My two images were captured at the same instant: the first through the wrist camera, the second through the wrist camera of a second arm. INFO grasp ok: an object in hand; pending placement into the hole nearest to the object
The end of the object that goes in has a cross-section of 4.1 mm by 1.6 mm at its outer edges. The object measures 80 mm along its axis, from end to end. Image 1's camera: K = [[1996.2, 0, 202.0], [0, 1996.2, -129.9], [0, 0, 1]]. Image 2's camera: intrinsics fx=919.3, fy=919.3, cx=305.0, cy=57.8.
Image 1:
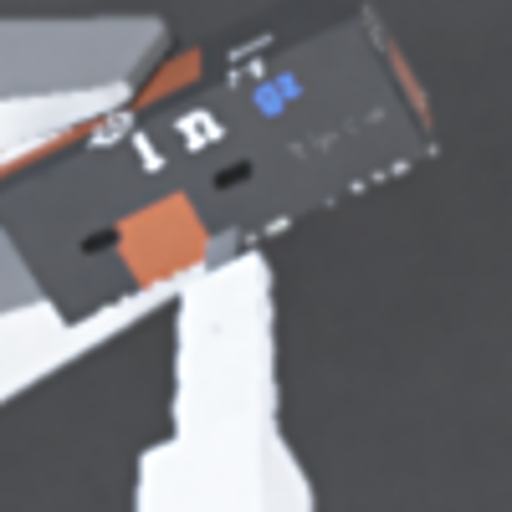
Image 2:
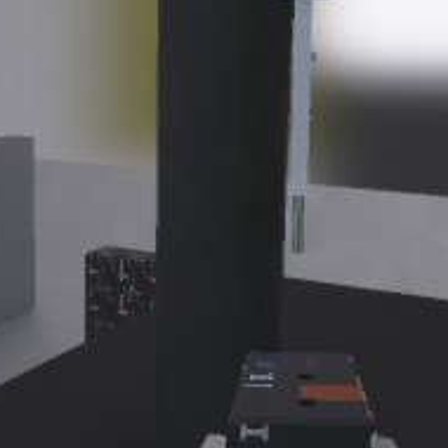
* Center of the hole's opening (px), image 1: [233, 176]
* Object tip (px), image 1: [225, 239]
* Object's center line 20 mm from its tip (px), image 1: [225, 350]
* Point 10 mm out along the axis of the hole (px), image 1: [233, 220]
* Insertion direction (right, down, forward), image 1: [0.01, -0.28, 0.96]
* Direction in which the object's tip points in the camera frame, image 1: [0.01, -0.29, 0.96]
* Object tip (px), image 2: [296, 252]
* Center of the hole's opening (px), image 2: [306, 376]
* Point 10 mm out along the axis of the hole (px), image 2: [307, 302]
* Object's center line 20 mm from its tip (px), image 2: [300, 111]
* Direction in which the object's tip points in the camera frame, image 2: [-0.03, 0.99, -0.14]
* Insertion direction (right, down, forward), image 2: [-0.02, 0.99, -0.14]
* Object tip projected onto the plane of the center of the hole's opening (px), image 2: [294, 376]
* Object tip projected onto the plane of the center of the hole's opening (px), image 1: [226, 163]
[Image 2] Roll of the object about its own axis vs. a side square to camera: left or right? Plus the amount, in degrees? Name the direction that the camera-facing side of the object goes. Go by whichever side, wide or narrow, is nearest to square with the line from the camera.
Unclear from this view: probably between 13° left and 25° right. A closer look or another angle would help.
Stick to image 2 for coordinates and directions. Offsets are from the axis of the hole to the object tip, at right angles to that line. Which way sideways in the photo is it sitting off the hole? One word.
left
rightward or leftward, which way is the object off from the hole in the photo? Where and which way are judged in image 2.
leftward
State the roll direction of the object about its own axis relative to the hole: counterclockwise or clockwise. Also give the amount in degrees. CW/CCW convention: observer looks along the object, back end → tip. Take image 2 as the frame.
Can't tell exactly from this view: somewhere between 21° clockwise and 9° counterclockwise. A closer look or another angle would help.
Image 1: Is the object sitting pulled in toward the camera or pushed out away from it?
Pulled in toward the camera, 1.4 mm.
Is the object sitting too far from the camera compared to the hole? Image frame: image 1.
No
